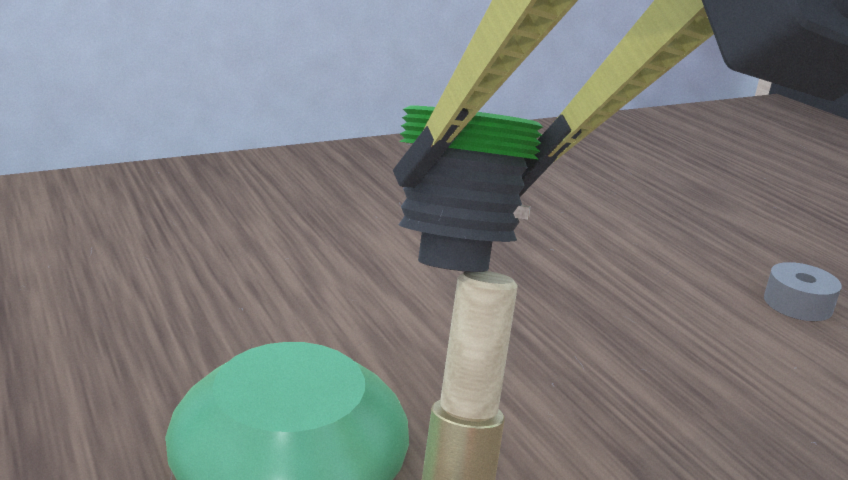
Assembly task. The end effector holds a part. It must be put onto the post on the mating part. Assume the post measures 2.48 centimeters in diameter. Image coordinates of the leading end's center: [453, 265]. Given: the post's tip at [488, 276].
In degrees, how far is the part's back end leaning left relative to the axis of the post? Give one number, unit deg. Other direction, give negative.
1
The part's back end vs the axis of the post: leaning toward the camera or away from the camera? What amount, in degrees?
away, 5°
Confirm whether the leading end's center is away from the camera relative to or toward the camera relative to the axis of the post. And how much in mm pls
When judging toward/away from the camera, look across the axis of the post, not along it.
away, 5.5 mm
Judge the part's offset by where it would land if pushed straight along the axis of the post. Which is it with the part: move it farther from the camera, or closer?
Move it closer to the camera, 5.5 mm.
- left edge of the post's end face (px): [463, 273]
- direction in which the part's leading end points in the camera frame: [-0.13, 0.99, 0.11]
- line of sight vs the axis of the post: 77°
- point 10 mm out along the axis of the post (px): [491, 253]
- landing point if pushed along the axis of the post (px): [452, 268]
